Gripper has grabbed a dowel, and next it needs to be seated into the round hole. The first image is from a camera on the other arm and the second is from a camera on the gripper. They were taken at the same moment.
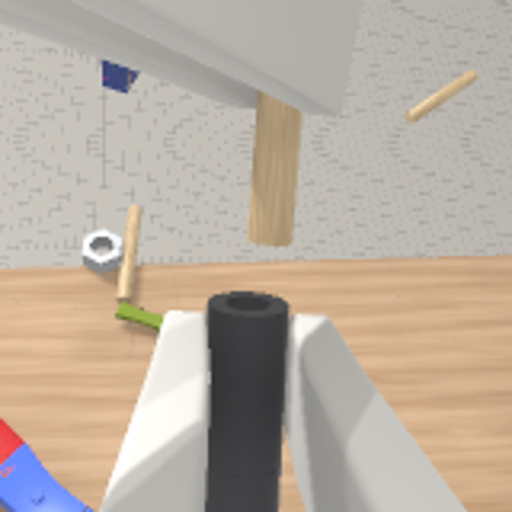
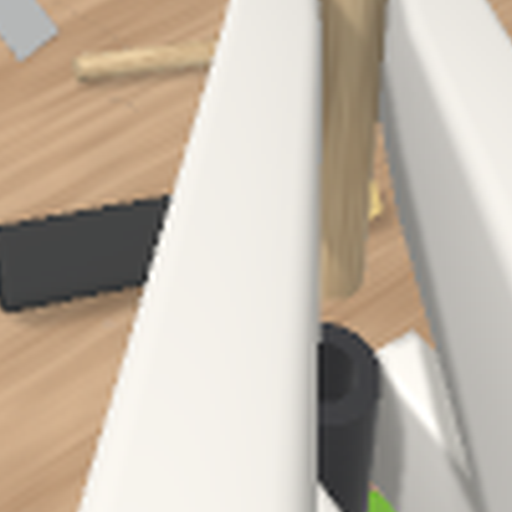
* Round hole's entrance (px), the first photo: [248, 303]
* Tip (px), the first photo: [269, 241]
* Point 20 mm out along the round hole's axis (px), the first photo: [253, 181]
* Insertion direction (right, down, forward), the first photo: [-0.03, 0.98, 0.18]
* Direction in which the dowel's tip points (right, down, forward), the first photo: [-0.06, 0.99, 0.13]
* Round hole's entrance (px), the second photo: [321, 371]
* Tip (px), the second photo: [329, 273]
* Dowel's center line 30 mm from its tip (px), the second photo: [346, 51]
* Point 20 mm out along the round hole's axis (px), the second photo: [332, 241]
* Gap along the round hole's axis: 9 mm
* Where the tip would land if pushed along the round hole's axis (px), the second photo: [324, 332]
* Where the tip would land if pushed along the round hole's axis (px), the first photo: [266, 296]
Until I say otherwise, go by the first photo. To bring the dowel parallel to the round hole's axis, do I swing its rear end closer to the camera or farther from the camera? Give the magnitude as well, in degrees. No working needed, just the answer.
Closer, 3.1°
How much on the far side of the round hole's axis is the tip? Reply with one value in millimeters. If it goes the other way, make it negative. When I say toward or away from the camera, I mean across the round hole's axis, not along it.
+4
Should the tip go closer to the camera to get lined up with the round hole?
Yes
